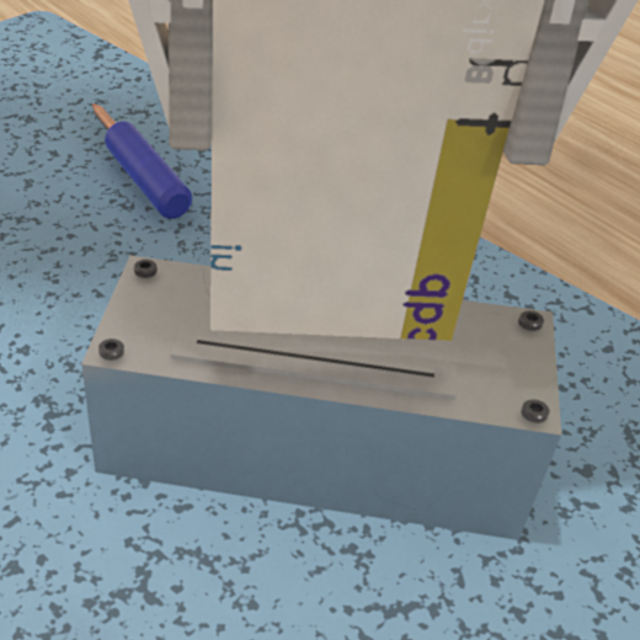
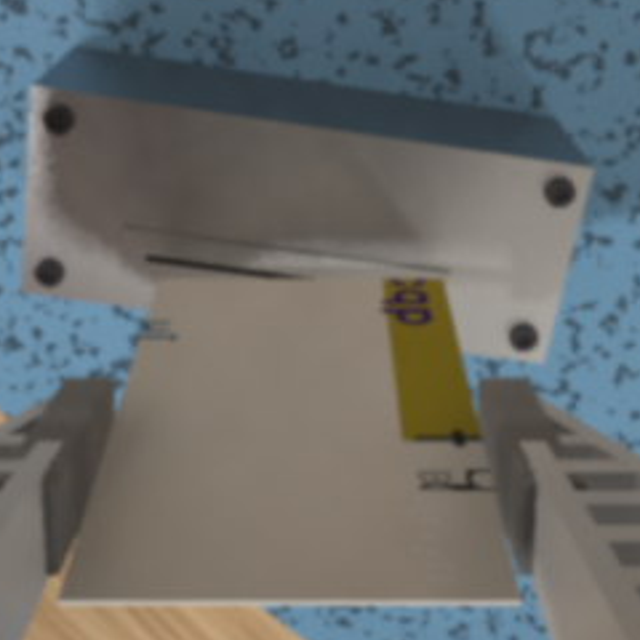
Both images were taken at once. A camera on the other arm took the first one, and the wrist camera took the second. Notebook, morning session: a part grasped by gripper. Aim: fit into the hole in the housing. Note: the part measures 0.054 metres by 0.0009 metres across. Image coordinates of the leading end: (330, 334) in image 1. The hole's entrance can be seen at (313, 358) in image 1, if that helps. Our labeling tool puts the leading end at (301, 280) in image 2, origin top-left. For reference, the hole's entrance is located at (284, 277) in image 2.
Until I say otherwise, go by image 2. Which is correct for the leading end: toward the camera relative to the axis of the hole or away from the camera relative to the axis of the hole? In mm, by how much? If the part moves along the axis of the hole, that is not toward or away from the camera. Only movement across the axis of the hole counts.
Toward, 2 mm
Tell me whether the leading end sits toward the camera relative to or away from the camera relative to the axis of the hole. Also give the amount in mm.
Toward, 2 mm
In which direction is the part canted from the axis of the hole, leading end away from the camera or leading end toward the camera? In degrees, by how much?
Toward, 2 degrees
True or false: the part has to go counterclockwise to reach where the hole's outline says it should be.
False.
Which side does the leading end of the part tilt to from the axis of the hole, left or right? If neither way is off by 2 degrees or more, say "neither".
neither
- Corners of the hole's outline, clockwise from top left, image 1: (200, 339), (430, 372), (430, 377), (199, 344)
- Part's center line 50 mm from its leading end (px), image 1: (358, 132)
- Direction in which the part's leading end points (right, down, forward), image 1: [-0.03, 0.66, 0.75]
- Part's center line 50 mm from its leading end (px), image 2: (295, 428)
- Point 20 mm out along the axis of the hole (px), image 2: (280, 322)
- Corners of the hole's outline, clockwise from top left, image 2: (150, 255), (417, 292), (416, 299), (150, 262)
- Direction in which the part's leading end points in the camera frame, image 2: [0.00, -0.40, 0.92]
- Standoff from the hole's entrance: 6 mm
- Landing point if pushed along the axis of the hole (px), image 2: (301, 268)
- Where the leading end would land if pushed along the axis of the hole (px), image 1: (328, 353)
